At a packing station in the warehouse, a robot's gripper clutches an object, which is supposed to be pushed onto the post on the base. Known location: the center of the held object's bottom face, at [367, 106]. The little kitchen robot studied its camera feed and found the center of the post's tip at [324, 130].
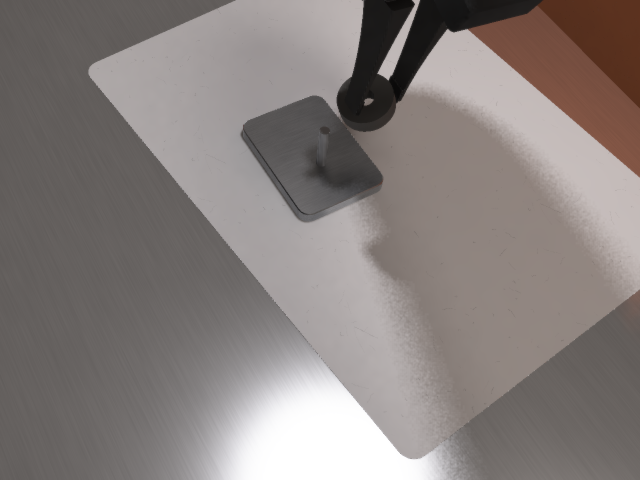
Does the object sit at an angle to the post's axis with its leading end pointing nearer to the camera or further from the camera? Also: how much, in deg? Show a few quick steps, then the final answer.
Leading end at [367, 106]
10 mm back along its center line: [365, 100]
If it were straight, that would be at [369, 97]
The difference has a component of 2.3 px nearer to the camera
At about 0.95 px/mm, that's 2.3 / 0.95 = 2.4 mm
Its tail end leans asin(2.4 / 10) = 14° that way, so its leading end points further from the camera
=> 14° further
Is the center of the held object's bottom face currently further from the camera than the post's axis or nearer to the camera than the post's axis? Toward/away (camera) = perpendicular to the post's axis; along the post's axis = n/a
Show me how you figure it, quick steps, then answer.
Leading end at [367, 106], post at [324, 130]
Gap along the axis ≈ 16.7 mm
Pushed straight on, it lands at [365, 120]
Its miss has a component of 15.5 px further from the camera
Scale that way ≈ 0.95 px/mm
Offset = 15.5 / 0.95 = 16.3 mm
=> further
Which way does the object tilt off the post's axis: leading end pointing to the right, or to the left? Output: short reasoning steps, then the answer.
Leading end at [367, 106]
10 mm back along its center line: [365, 100]
If it were straight, that would be at [369, 97]
The difference has a component of 3.3 px to the left
At about 1.29 px/mm, that's 3.3 / 1.29 = 2.6 mm
Its tail end leans asin(2.6 / 10) = 15° that way, so its leading end points to the right
=> right
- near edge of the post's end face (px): [324, 134]
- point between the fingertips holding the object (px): [372, 101]
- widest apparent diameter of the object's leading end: 57 px
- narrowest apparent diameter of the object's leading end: 49 px
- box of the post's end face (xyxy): [319, 126, 329, 134]
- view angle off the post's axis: 41°
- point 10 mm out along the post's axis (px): [325, 122]
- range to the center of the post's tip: 67.6 cm
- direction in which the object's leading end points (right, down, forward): [0.21, 0.36, 0.91]
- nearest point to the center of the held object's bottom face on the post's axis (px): [326, 116]
